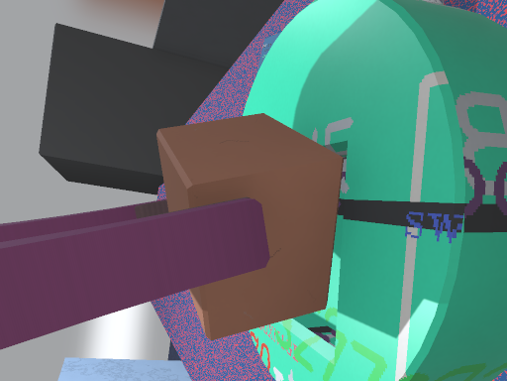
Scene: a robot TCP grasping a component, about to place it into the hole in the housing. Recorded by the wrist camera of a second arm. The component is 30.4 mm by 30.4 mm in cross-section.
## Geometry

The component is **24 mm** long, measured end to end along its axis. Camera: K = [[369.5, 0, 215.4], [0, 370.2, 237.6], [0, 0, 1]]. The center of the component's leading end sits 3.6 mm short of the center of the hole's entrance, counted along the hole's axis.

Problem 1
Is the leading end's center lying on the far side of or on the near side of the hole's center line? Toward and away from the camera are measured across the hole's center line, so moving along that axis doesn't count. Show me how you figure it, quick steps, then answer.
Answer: Leading end at [296, 204], hole at [287, 241]
Gap along the axis ≈ 3.6 mm
Pushed straight in, it lands at [311, 204]
Its miss has a component of 23.8 px to the near side
Scale that way ≈ 2.25 px/mm
Offset = 23.8 / 2.25 = 10.6 mm
Answer: Near side
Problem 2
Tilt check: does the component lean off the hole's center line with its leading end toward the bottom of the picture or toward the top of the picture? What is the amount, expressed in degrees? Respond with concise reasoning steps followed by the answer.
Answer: Leading end at [296, 204]
10 mm back along its center line: [250, 214]
If it were straight, that would be at [250, 203]
The difference has a component of 10.0 px toward the bottom of the picture
At about 5.07 px/mm, that's 10.0 / 5.07 = 2.0 mm
Its back end leans asin(2.0 / 10) = 12° that way, so its leading end points toward the top of the picture
Answer: Up, 12°
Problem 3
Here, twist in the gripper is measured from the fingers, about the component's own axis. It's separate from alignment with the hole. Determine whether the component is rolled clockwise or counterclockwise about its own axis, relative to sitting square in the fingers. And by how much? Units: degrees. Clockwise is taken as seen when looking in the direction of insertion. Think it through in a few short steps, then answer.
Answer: Across its leading end, its midline runs from [293, 261] to [299, 134]
Square in the fingers, that would run from [305, 271] to [285, 132]
So it's rolled about 23° clockwise
Answer: Clockwise, 23°
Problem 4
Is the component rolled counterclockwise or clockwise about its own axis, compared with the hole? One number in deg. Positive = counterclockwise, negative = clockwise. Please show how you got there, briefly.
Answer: Across its leading end, its midline runs from [293, 261] to [299, 134]
Matched to the hole, that would run from [305, 271] to [285, 132]
So it's rolled about 23° clockwise
Answer: -23
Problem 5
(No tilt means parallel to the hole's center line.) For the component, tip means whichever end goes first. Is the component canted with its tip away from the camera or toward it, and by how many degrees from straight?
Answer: Tip toward the camera, 4°
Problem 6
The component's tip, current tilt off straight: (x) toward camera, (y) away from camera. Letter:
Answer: x
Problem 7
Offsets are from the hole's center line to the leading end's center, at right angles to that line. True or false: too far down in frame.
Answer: False
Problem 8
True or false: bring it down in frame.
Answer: True
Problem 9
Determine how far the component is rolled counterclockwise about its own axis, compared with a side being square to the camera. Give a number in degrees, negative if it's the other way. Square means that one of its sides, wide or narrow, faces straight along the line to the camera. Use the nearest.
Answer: -30
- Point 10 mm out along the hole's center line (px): [248, 242]
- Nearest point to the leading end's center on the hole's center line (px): [273, 242]
